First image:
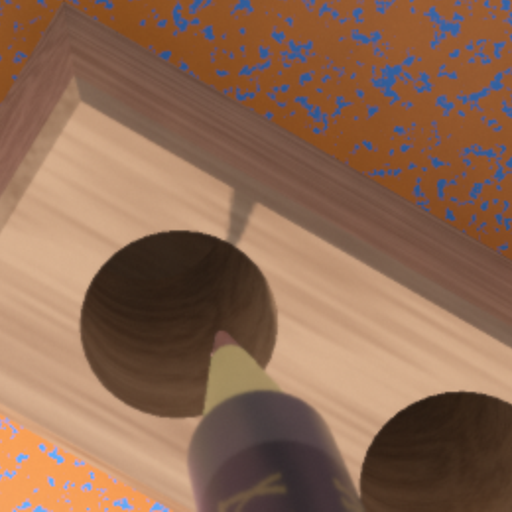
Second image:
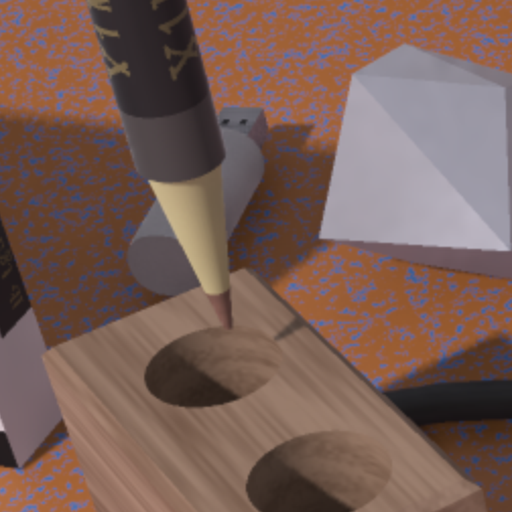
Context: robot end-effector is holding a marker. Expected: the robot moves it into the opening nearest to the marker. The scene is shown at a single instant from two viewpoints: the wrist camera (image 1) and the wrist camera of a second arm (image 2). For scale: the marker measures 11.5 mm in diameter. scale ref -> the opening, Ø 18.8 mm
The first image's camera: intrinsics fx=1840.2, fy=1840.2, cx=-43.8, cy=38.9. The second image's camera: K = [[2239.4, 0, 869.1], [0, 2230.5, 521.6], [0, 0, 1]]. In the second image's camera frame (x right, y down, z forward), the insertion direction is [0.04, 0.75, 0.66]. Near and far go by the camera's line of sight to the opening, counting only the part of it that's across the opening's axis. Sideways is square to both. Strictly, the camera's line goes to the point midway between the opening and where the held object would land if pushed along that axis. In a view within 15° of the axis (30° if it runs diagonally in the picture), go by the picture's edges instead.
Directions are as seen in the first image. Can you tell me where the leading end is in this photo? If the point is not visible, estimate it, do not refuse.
(221, 336)

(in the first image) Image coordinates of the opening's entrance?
(178, 325)

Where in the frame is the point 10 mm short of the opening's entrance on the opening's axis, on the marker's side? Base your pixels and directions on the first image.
(188, 363)

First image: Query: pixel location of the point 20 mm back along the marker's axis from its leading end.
(250, 423)

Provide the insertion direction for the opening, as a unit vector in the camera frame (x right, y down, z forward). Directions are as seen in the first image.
[0.03, -0.19, 0.98]

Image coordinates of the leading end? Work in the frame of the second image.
(228, 327)

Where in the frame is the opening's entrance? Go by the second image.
(213, 365)

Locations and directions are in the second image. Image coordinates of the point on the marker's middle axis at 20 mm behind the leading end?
(193, 204)

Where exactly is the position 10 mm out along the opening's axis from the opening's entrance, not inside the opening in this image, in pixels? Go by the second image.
(196, 306)

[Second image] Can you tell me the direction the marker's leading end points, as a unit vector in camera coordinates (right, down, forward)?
[0.04, 0.75, 0.66]

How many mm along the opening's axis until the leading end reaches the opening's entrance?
6.4 mm

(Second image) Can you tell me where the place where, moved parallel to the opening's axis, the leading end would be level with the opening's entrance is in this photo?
(239, 365)

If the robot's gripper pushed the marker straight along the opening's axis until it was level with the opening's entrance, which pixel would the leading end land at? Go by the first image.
(214, 313)

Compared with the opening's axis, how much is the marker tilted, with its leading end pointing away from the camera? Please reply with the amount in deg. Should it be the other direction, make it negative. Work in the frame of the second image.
0

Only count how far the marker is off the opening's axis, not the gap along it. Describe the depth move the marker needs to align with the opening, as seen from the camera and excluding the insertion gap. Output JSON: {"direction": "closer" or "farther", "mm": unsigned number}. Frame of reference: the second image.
{"direction": "farther", "mm": 1.3}

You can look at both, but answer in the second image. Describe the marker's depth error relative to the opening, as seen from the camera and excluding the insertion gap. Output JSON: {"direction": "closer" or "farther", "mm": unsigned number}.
{"direction": "closer", "mm": 1.3}

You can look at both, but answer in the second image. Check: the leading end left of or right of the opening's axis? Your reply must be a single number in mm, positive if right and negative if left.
3.3

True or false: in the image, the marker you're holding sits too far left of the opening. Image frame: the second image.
False
